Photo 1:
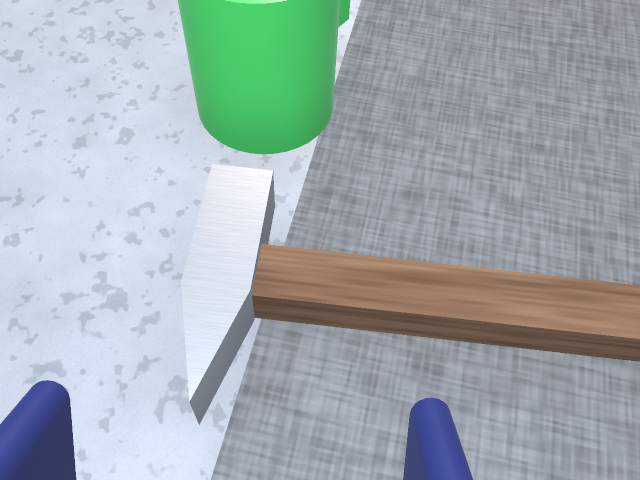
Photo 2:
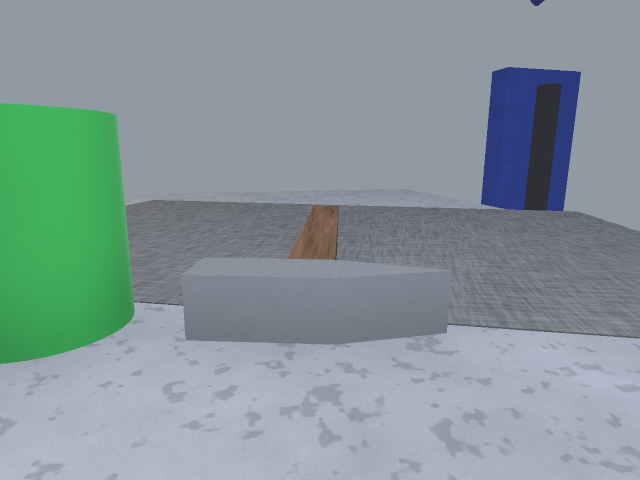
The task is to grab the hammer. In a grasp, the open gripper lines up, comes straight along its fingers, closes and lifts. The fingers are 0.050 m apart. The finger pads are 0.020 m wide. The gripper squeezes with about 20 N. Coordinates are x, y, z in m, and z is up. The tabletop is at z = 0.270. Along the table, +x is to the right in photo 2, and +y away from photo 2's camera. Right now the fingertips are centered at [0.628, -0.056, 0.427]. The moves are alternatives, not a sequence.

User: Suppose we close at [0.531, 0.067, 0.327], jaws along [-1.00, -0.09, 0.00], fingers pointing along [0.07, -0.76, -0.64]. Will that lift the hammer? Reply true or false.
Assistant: false

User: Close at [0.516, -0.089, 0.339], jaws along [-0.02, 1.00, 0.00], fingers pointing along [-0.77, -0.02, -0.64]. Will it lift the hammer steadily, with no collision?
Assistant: No.
